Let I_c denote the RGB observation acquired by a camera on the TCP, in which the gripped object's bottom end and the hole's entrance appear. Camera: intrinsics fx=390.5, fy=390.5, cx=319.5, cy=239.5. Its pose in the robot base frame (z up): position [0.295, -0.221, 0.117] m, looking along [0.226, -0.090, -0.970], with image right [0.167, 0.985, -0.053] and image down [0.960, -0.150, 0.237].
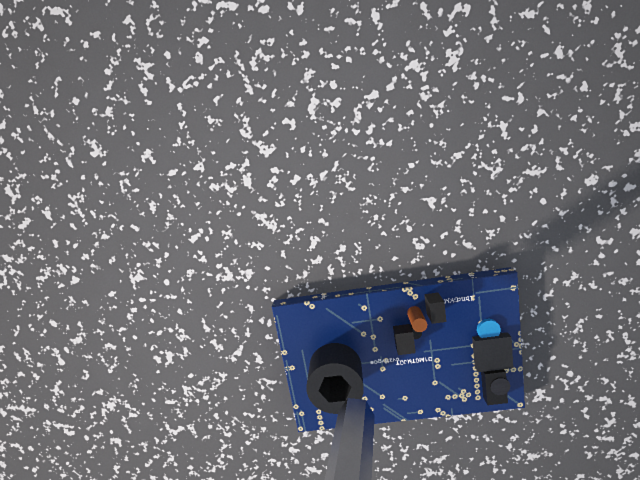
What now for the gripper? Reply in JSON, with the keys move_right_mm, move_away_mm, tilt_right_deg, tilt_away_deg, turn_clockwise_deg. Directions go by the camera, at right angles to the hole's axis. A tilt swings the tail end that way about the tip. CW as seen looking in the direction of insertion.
{"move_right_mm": -5.7, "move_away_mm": 3.5, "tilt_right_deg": 6, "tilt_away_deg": 5, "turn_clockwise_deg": -10}

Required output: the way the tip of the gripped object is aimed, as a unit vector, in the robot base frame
[0.10, 0.10, -0.99]

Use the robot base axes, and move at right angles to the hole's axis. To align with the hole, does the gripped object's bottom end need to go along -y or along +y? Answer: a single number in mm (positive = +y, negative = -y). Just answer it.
-6.1

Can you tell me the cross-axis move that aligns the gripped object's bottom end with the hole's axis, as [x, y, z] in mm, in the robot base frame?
[2.6, -6.1, 0.0]

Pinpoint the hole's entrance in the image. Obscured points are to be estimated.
(334, 389)

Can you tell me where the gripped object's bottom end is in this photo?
(356, 412)

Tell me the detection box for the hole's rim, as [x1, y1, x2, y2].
[319, 375, 350, 402]

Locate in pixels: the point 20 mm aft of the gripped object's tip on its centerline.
(349, 470)

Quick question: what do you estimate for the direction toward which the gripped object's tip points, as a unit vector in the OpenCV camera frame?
[0.16, -0.15, 0.97]

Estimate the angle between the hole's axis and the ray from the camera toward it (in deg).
35 deg

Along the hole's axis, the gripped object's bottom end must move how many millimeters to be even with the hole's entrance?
14.5 mm

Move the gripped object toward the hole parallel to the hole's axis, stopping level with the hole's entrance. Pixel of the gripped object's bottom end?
(354, 378)
